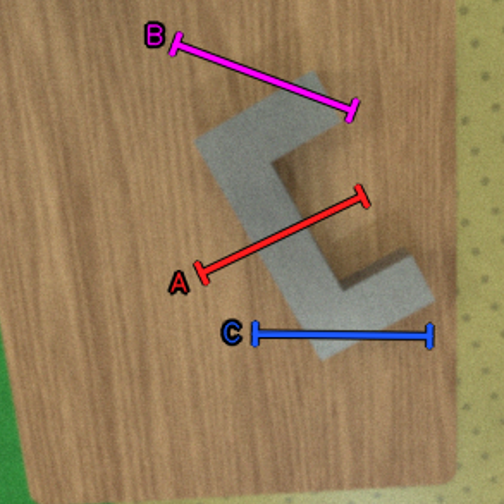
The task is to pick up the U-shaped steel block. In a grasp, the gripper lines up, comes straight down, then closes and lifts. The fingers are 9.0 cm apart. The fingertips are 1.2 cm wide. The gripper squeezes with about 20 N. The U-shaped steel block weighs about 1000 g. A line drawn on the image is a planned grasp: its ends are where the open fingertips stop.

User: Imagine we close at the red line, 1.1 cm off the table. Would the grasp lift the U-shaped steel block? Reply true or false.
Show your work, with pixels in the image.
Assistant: Open fingertips: (201, 273) and (362, 196)
Way in: clear.
The fingers overlap it by 1.3 cm from their tips.
Width at the pads: 2.6 cm
Once gripped, the pads press on it head-on.
Weight: about 1000 g
Center of mass: (304, 226), 1.3 cm horizontally from the middle of where it's gripped
The pads can hold that.
Answer: true
